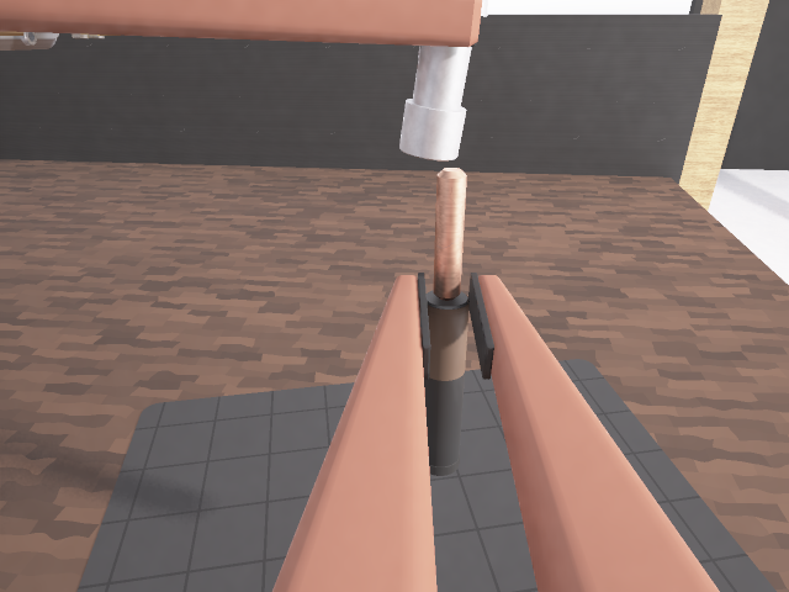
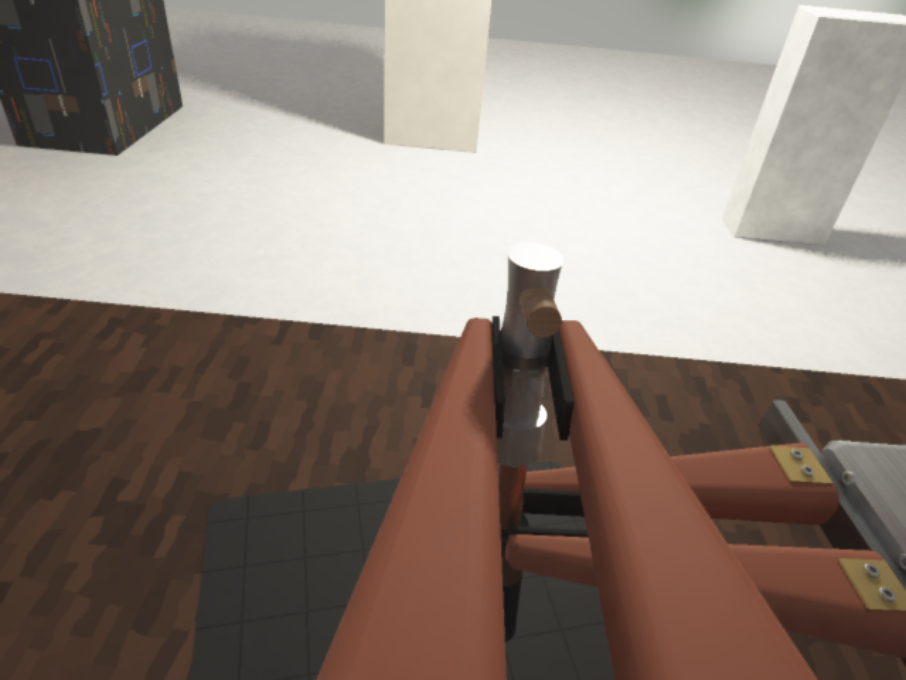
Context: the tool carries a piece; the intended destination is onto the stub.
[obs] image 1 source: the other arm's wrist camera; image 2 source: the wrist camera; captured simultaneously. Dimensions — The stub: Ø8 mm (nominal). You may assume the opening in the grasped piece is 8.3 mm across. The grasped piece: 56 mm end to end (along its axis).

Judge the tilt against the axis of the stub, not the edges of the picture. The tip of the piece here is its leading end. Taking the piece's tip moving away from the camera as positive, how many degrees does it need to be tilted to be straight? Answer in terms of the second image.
8.4°
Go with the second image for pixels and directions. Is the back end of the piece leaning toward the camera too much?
No
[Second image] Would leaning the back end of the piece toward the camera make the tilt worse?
No
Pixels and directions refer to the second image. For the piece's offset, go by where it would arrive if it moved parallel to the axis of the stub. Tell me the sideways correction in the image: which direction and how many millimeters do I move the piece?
Right, 0.9 mm
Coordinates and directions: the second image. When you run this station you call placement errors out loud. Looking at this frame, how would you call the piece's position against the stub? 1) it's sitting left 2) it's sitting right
1
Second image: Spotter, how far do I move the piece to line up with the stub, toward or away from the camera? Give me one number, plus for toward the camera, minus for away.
-6.7 mm
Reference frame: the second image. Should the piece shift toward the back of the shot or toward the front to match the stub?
Toward the back
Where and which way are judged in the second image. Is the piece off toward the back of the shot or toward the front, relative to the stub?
Toward the front
